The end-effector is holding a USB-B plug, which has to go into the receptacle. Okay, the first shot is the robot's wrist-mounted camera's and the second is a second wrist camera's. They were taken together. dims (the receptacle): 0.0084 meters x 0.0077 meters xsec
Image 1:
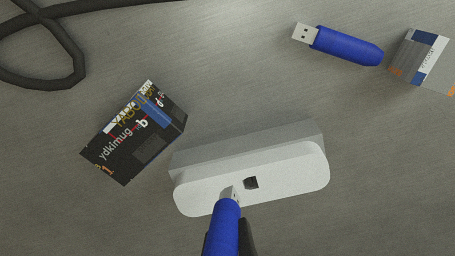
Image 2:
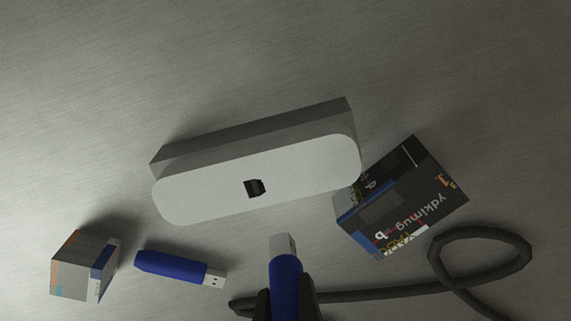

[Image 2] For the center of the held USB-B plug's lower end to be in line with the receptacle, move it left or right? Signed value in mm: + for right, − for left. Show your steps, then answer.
Tip at (282, 240), receptacle at (255, 188)
Gap along the axis ≈ 21.4 mm
Pushed straight in, it lands at (282, 207)
Its miss has a component of 29.2 px right
Scale that way ≈ 2.43 px/mm
Offset = 29.2 / 2.43 = 12.0 mm
So: -12.0
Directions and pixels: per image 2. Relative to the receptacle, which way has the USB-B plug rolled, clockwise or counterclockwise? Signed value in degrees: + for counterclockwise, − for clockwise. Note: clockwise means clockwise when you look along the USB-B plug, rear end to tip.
+12
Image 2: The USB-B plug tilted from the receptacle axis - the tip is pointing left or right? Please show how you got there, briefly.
Tip at (282, 240)
30 mm back along its center line: (290, 312)
If it were straight, that would be at (281, 304)
The difference has a component of 9.8 px right
At about 3.37 px/mm, that's 9.8 / 3.37 = 2.9 mm
Its rear end leans asin(2.9 / 30) = 6° that way, so its tip points left
So: left
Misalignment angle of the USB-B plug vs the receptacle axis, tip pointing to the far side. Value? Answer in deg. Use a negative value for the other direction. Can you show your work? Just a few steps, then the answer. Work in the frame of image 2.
If it were straight, the USB-B plug would be seen about 38° from end-on
It's seen about 45° from end-on
Its rear end leans 45 - 38 = 7° to the far side, so its tip points to the near side
So: -7
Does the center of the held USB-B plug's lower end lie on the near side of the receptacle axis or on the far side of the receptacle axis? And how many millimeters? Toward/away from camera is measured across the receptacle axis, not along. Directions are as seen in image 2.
8.6 mm to the far side
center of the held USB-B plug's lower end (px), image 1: (229, 194)
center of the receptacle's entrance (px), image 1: (250, 183)
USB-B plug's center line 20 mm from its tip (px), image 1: (225, 221)
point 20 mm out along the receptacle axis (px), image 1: (253, 208)
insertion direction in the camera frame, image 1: [0.00, -0.44, 0.90]
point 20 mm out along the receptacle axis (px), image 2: (251, 216)
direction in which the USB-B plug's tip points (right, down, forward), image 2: [-0.09, -0.54, 0.84]
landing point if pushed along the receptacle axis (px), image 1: (229, 168)
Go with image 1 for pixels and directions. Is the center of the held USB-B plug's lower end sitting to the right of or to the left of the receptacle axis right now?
left
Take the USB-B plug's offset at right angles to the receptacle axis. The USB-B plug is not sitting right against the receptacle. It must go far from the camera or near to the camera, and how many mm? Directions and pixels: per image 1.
Far from the camera, by 10.3 mm.
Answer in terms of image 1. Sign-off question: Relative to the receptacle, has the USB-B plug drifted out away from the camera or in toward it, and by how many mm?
In toward the camera, 10.3 mm
